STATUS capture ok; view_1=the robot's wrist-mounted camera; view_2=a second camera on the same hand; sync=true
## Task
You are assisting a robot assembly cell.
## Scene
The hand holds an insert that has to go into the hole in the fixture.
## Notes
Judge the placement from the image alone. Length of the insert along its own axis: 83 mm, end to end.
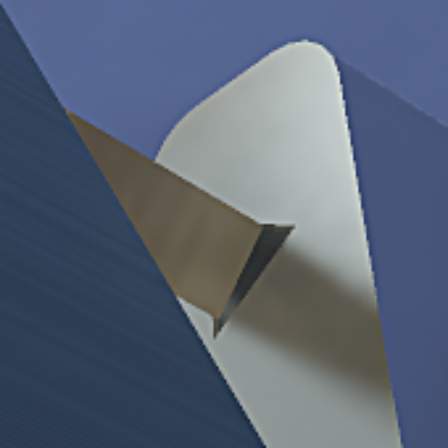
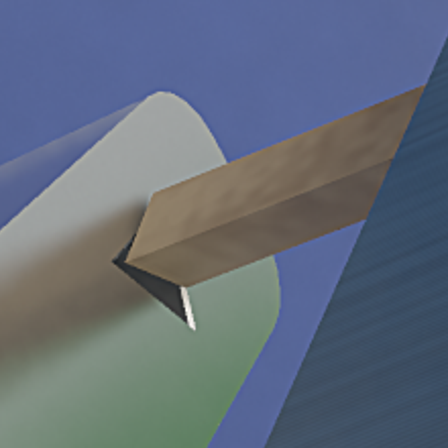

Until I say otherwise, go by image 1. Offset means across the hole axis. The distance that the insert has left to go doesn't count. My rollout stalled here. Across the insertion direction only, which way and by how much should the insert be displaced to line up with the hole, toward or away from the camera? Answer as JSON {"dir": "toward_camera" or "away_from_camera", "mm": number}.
{"dir": "toward_camera", "mm": 1.0}

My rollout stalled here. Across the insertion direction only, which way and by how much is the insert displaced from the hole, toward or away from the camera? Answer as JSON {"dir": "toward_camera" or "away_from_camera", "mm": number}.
{"dir": "away_from_camera", "mm": 1.0}

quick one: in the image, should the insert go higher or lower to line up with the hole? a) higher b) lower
a

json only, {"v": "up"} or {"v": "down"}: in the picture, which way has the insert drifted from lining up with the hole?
{"v": "down"}

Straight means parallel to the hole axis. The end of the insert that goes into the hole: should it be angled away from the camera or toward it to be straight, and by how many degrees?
Toward the camera, 3°

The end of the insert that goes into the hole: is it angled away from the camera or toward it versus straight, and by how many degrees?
Away from the camera, 3°

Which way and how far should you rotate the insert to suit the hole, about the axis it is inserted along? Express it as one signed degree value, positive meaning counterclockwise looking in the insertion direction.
-16°

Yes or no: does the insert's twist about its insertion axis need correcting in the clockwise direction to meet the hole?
Yes
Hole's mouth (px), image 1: (237, 260)
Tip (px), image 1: (224, 263)
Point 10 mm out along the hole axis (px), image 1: (140, 205)
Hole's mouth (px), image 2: (158, 263)
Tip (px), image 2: (155, 247)
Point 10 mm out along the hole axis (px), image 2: (266, 215)
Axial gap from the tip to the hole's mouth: 0.0003 m
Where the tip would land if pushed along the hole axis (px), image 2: (152, 248)
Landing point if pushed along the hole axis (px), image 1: (226, 264)
